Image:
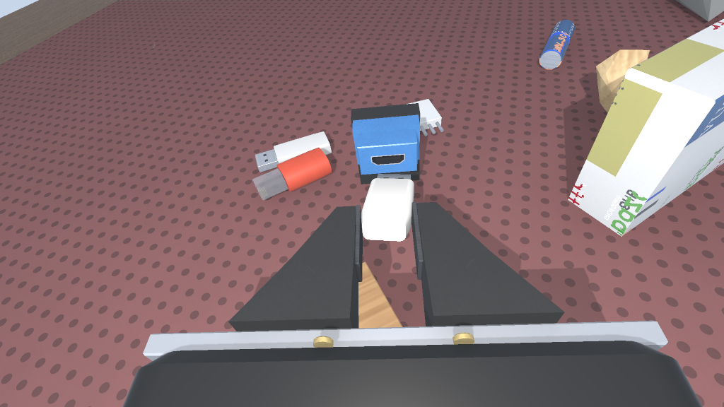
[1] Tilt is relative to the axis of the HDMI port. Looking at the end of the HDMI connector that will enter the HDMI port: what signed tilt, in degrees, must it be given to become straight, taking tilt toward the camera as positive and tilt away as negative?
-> 19°
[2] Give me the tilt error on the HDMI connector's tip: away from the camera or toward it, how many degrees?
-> Away from the camera, 19°
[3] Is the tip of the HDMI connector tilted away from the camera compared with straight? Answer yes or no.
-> yes
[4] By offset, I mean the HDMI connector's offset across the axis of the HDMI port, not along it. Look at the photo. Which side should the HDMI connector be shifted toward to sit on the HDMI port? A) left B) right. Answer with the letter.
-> A
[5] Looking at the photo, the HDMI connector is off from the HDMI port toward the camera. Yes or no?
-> No
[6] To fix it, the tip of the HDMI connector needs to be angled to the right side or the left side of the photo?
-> It needs to be angled to the left side.
